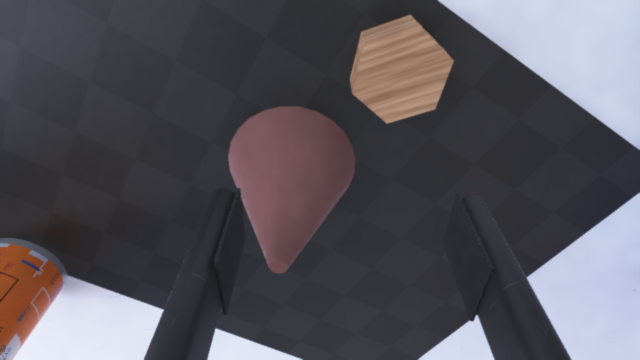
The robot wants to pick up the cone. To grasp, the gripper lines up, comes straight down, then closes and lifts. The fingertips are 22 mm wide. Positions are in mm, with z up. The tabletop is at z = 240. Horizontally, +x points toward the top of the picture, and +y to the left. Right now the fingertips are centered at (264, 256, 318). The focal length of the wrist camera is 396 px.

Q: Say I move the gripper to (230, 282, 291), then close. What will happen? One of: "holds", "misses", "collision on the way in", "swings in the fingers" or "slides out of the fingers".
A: holds

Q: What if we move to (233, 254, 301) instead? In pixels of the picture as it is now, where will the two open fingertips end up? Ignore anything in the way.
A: (263, 245) and (430, 250)

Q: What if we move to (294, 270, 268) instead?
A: (222, 78) and (396, 83)
